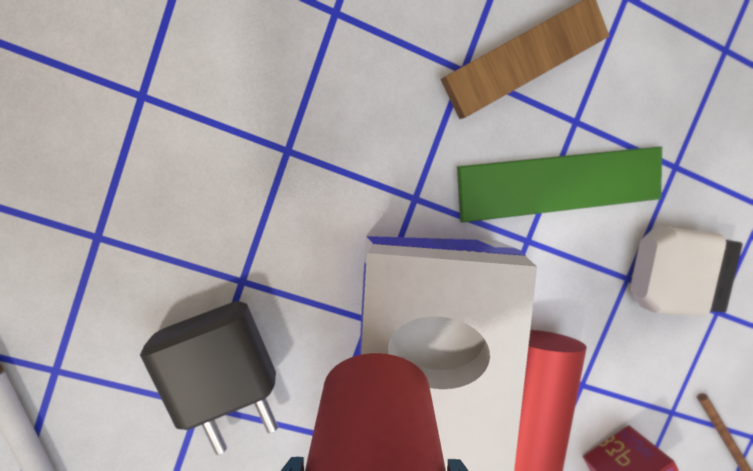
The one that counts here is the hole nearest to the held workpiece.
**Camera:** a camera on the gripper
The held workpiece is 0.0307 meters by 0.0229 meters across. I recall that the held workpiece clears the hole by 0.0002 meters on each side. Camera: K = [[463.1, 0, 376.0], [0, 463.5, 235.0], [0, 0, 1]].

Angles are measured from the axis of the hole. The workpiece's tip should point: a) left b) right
b

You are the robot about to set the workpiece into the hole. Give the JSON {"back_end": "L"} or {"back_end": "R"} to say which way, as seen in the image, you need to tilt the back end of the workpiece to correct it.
{"back_end": "L"}

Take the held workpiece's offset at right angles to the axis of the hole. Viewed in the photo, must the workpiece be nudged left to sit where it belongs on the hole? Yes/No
No

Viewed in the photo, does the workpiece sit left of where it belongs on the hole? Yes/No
Yes

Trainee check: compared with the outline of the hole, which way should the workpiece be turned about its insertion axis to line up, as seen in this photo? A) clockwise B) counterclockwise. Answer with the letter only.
A

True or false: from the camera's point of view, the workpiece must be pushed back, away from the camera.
False

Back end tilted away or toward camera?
away

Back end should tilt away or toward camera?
toward
